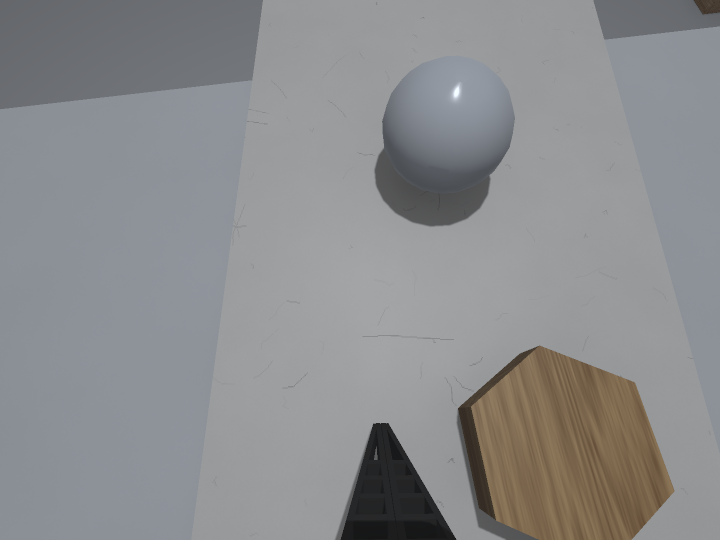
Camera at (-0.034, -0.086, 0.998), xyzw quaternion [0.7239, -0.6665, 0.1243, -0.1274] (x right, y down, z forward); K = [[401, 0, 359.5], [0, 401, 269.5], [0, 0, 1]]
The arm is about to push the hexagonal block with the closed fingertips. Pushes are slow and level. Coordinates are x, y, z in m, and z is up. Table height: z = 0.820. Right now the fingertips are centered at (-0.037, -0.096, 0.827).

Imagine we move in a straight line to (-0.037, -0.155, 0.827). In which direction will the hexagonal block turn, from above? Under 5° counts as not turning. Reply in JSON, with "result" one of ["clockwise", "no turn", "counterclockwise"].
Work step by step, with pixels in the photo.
The push goes from (380, 429) to (530, 442).
In the photo, it goes mostly right.
The center of mass is at (556, 445). Projected to the push's height, it's at (551, 445).
The push's line passes through the center of mass.
Pushing right, through the center of mass, slides it with almost no turn.
Answer: {"result": "no turn"}

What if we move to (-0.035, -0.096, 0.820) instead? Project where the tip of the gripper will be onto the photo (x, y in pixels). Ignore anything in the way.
(380, 424)

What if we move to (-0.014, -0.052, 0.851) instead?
(267, 352)

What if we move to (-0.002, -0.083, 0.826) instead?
(356, 339)

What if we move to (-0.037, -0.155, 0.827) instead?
(529, 442)
